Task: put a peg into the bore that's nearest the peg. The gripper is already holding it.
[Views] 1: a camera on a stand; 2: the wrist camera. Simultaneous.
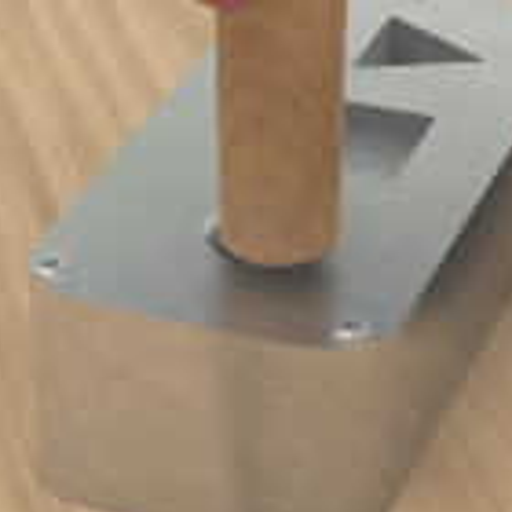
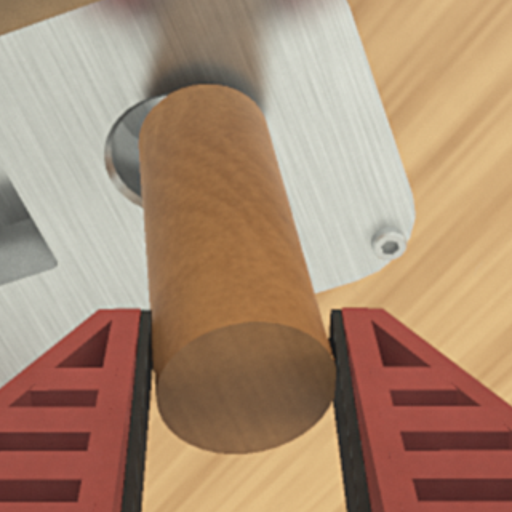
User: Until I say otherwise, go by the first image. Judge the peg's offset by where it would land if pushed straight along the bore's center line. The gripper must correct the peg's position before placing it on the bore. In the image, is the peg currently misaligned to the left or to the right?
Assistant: To the right
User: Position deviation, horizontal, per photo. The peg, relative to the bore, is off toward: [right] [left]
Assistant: Right
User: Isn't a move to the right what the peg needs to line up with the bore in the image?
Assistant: No
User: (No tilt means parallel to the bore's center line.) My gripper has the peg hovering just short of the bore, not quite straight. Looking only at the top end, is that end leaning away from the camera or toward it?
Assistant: Toward the camera.
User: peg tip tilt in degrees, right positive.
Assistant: 3
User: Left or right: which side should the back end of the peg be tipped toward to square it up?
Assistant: Right
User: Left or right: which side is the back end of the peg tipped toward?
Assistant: Left
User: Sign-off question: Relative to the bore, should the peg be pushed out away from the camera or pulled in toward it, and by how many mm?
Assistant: Out away from the camera, 5.5 mm
